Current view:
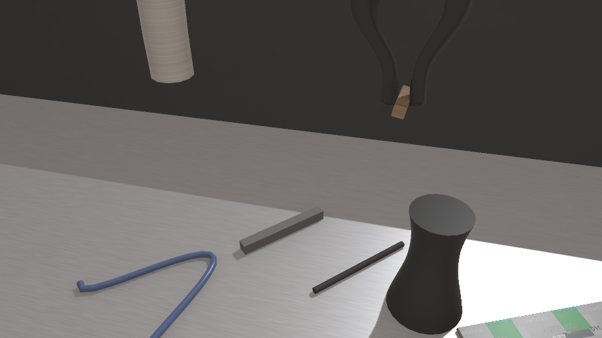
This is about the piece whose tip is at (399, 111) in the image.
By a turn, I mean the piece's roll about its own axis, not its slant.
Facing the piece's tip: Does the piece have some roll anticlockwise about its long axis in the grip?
No
